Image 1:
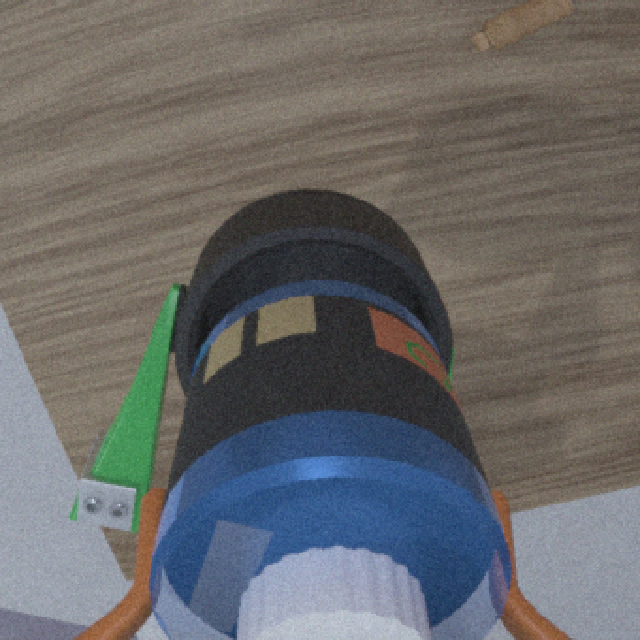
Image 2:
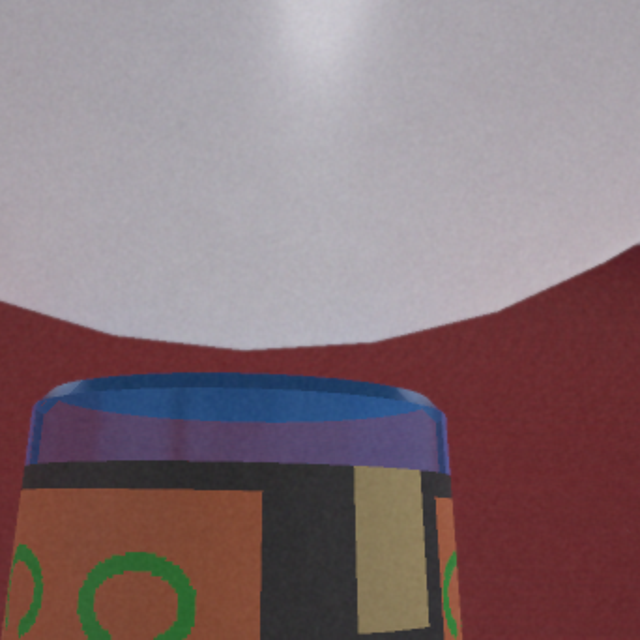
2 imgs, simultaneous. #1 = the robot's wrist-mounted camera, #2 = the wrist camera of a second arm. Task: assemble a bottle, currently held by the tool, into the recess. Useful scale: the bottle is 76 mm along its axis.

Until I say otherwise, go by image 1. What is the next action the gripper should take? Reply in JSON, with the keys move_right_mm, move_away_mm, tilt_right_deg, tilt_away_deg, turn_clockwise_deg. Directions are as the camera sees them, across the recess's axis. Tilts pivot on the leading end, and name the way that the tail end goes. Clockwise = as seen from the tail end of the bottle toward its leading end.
{"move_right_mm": -0.4, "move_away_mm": 0.2, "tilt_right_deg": 0, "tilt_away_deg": 0, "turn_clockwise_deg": 0}

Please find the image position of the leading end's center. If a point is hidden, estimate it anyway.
[318, 395]

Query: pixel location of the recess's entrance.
[314, 359]

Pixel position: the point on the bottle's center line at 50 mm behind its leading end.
[328, 548]

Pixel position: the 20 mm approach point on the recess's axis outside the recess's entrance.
[317, 402]

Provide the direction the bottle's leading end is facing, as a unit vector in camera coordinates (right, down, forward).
[0.07, -0.59, 0.81]

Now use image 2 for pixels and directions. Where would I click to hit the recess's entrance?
[246, 286]

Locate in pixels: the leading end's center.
[240, 402]

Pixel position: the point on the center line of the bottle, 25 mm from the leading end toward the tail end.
[234, 596]

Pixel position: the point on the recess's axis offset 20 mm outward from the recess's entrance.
[242, 420]

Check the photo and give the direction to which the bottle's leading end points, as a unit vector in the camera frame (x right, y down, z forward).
[0.02, -0.91, 0.40]

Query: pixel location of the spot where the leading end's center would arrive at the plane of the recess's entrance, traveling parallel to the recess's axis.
[244, 286]

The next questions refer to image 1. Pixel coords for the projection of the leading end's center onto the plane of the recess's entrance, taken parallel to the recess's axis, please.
[316, 359]
